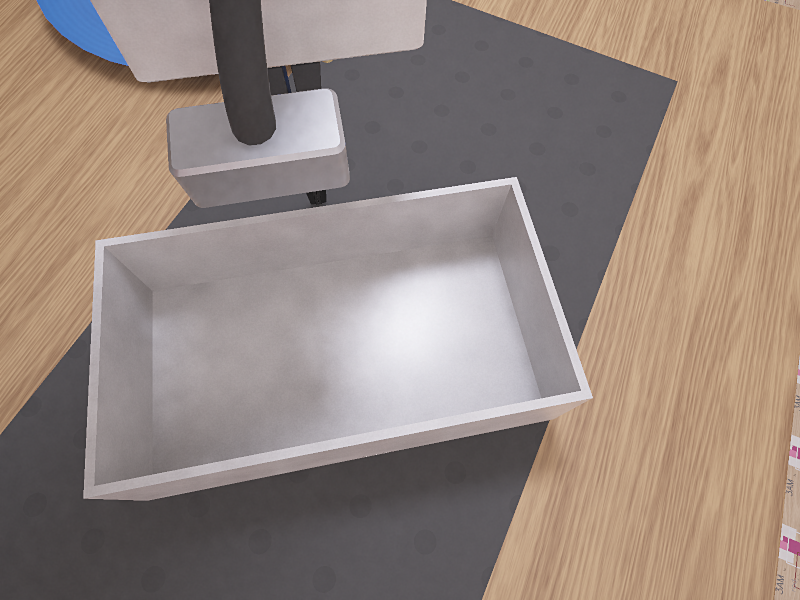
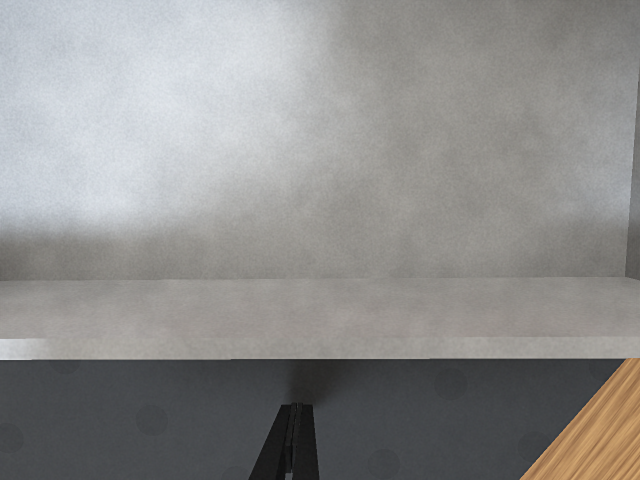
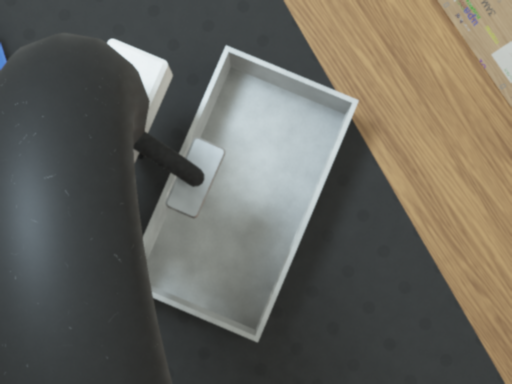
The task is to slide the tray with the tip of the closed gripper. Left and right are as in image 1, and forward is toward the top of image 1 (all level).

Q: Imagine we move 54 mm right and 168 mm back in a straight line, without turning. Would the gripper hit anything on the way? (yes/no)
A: yes
